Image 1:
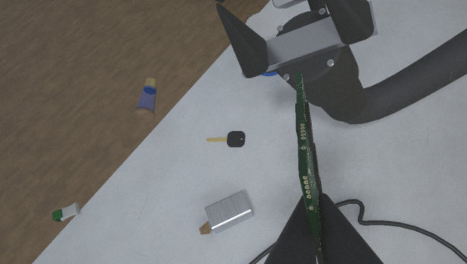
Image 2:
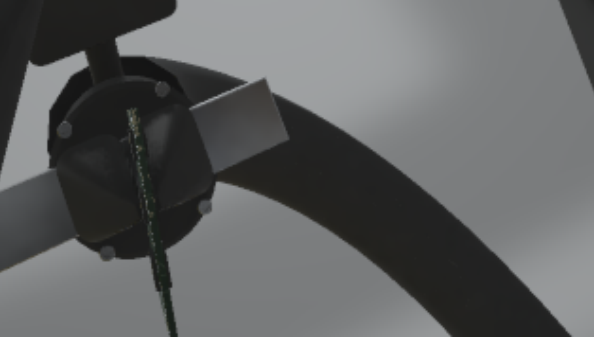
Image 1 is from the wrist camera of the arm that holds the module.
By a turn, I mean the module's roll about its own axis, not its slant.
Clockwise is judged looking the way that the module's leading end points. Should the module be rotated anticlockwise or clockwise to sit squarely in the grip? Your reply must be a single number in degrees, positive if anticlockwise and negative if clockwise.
-10
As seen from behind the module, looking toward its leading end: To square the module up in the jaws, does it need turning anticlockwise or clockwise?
Clockwise
